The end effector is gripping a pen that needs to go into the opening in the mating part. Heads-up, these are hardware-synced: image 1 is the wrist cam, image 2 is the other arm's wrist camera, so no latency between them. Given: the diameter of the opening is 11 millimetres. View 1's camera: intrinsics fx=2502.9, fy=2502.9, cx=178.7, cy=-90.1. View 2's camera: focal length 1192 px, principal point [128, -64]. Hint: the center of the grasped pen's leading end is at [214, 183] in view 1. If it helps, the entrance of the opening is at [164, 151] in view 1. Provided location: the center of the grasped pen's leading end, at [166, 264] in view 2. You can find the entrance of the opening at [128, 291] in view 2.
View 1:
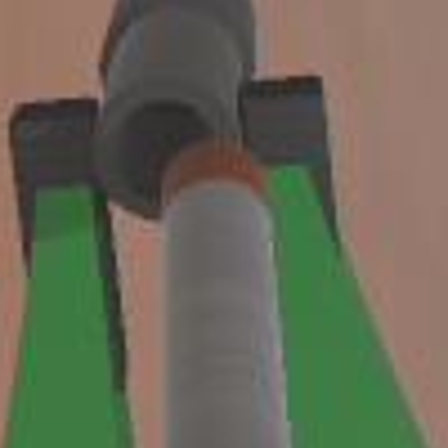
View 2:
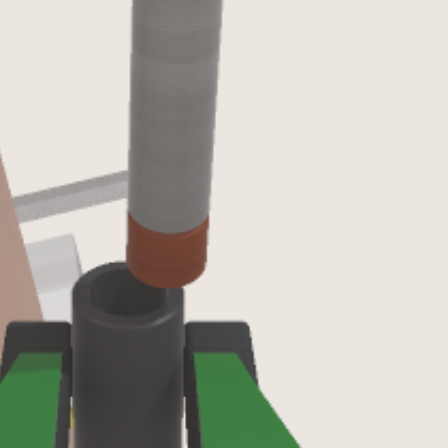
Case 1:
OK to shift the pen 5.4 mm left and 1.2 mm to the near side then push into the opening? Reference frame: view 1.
No. Tilt the pen's back end 3° left and 9° to the near side, pivoting on its leading end. Then make that move, and push it straight in.
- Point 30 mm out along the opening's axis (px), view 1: [152, 235]
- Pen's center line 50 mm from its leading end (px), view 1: [225, 443]
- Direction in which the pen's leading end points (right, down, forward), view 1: [0.00, -0.32, 0.95]
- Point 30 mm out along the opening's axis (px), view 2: [128, 88]
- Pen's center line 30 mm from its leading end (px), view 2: [174, 75]
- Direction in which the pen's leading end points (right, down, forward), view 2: [-0.02, 0.88, 0.47]
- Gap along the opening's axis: 5.7 mm
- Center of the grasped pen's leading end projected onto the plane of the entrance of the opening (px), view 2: [165, 301]
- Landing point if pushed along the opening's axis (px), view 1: [215, 168]
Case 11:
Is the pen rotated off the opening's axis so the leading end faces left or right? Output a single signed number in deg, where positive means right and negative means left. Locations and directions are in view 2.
-1
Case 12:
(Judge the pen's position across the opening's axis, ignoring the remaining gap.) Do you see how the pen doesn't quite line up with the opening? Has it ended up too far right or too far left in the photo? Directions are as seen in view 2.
It's ended up too far right.
